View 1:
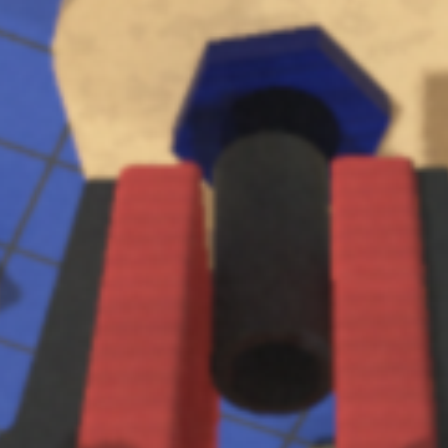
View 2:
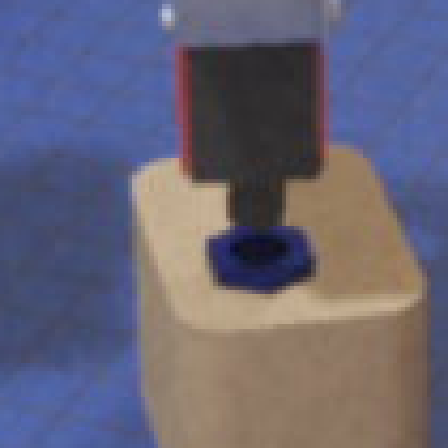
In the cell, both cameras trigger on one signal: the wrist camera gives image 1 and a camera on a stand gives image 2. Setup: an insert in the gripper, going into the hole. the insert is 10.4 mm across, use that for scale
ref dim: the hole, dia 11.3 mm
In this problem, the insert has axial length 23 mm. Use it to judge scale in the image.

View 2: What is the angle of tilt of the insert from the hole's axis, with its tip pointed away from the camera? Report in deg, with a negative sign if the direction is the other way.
-2

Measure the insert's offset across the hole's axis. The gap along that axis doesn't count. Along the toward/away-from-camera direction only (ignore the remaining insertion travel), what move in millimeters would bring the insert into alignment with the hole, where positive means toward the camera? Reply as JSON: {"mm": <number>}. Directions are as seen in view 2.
{"mm": -0.7}

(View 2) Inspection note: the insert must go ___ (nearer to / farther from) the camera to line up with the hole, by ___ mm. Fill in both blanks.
Farther from, 0.7 mm

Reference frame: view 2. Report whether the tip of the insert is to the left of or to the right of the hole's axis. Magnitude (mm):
0.6 mm left

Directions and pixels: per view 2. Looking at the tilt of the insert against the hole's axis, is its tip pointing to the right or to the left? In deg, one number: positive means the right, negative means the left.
-5

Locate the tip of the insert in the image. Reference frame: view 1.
(270, 176)

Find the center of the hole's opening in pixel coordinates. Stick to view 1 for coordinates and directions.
(280, 135)

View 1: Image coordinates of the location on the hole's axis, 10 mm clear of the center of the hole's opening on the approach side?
(278, 204)

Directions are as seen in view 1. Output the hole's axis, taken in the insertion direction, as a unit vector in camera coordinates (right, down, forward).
[0.02, -0.47, 0.88]

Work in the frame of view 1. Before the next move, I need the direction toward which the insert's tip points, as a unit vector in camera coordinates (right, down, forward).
[-0.02, -0.54, 0.84]

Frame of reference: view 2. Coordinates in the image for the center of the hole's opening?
(259, 248)

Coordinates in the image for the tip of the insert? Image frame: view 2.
(255, 216)

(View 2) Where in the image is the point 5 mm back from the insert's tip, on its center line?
(256, 190)

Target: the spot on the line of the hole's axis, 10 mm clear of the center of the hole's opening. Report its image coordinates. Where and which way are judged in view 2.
(257, 198)

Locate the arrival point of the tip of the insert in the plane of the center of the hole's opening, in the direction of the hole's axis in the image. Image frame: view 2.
(256, 250)

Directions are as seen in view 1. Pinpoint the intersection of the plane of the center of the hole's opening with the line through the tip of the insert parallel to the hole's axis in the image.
(272, 130)

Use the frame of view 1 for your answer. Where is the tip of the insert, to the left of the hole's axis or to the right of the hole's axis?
left

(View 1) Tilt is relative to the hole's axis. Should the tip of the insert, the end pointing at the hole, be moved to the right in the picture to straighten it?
Yes

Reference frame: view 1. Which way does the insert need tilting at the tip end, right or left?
Right
